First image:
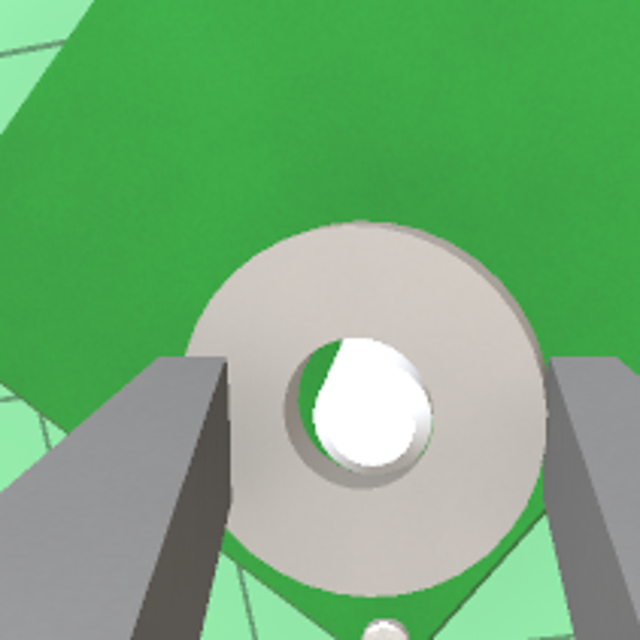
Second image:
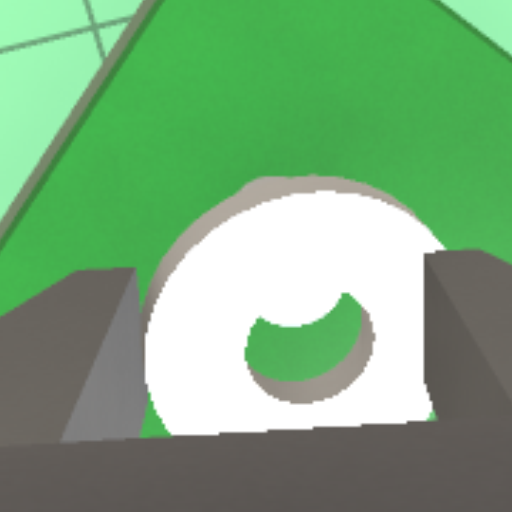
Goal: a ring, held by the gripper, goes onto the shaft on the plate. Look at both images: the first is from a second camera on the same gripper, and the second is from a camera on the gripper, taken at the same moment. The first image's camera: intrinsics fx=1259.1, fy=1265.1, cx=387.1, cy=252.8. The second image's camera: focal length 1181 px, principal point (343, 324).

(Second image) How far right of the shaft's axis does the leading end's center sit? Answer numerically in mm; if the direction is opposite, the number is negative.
-1.4

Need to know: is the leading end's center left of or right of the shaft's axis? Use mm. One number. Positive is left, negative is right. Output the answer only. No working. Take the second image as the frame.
1.4

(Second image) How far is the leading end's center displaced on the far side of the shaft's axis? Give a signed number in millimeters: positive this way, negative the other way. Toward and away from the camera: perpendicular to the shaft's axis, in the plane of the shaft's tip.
4.1

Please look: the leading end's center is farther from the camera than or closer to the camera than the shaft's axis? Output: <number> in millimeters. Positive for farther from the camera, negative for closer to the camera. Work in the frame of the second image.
4.1

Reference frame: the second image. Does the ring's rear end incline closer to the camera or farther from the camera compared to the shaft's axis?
farther

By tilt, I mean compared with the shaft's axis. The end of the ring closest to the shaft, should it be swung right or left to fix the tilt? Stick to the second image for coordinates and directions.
It should be swung right.

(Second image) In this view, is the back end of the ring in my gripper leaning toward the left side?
No
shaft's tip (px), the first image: (370, 425)
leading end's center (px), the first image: (369, 402)
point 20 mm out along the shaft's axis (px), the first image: (349, 493)
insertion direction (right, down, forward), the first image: [0.09, -0.22, 0.97]
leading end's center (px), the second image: (299, 325)
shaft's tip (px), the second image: (295, 281)
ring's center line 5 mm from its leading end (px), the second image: (309, 343)
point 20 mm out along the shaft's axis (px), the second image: (318, 341)
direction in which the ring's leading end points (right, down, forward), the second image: [-0.27, -0.46, 0.85]
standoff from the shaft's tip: 4.3 mm
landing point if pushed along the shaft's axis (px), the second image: (295, 312)
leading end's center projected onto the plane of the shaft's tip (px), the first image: (373, 389)

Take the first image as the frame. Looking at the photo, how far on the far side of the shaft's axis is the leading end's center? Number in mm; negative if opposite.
-4.2

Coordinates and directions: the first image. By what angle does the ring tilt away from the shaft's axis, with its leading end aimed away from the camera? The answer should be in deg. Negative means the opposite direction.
4
